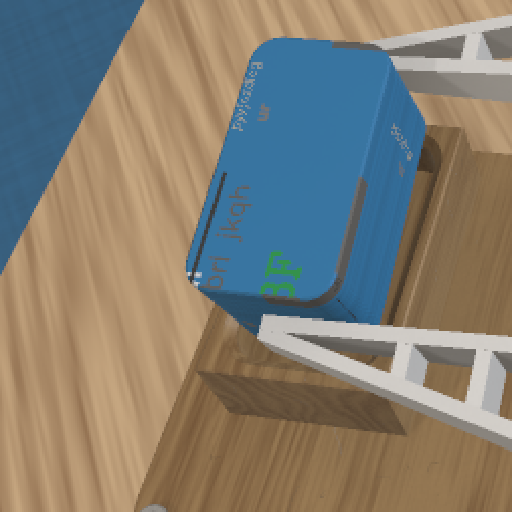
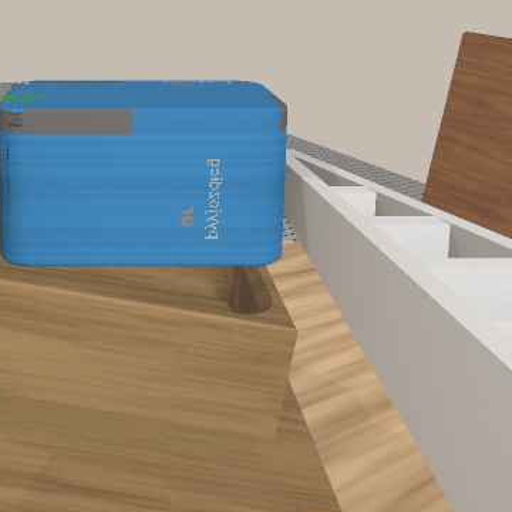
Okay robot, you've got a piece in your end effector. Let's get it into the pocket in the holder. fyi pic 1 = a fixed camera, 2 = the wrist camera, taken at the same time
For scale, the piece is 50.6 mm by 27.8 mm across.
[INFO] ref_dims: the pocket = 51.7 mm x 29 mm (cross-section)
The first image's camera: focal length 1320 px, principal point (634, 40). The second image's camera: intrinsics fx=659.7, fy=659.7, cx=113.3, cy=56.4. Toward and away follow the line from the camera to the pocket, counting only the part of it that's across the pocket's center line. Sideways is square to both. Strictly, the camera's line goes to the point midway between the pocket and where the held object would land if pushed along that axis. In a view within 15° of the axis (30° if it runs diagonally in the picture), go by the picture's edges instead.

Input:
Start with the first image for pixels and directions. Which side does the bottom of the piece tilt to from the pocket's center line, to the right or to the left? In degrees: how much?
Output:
6° right

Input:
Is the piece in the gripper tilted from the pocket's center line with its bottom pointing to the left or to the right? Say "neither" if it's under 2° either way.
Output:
right

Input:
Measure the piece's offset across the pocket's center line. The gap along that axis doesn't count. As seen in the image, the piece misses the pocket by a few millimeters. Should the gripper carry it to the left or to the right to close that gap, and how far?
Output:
To the left, 2 mm

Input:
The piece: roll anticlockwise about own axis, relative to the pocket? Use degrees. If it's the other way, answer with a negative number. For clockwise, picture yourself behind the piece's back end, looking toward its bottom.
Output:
1

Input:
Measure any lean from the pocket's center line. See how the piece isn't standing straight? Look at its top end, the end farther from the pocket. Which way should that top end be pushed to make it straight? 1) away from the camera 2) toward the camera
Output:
1

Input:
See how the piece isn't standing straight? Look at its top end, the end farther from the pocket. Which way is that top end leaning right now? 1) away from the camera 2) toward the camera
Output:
2

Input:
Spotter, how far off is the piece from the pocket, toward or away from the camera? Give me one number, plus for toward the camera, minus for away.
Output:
-2 mm

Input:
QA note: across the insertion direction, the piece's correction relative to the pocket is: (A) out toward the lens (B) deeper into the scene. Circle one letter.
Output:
A
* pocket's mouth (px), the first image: (336, 241)
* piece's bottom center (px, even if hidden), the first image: (337, 218)
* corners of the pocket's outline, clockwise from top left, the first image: (309, 129), (439, 141), (368, 369), (223, 351)
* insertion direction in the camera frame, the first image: [0.09, 0.63, 0.77]
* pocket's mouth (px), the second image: (121, 252)
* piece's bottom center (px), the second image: (139, 234)
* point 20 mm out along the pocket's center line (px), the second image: (139, 154)
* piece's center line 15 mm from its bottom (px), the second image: (139, 159)
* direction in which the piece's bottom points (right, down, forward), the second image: [0.00, 0.99, 0.14]
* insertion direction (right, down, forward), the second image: [-0.17, 0.98, 0.14]
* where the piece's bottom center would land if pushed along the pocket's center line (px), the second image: (135, 255)
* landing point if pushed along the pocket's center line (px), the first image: (343, 229)

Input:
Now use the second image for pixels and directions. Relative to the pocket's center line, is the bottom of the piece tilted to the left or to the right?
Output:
right

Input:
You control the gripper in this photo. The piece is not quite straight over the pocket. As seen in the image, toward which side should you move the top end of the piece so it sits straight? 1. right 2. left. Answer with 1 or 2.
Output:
1
